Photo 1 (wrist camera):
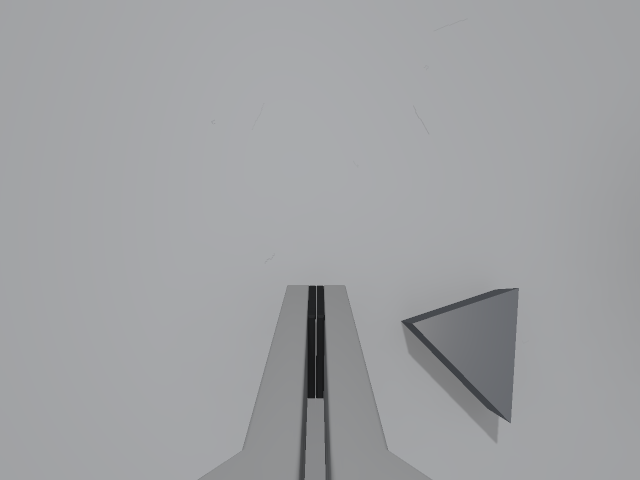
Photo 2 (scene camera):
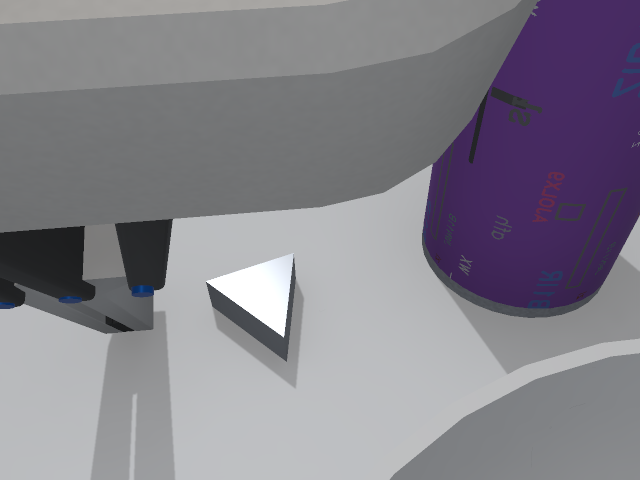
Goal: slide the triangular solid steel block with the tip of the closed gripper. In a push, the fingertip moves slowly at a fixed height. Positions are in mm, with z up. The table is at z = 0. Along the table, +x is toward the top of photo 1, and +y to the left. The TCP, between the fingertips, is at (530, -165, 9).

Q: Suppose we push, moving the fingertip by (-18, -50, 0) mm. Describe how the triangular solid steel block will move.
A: It slides, and turns counterclockwise by about 15° (seen from above).
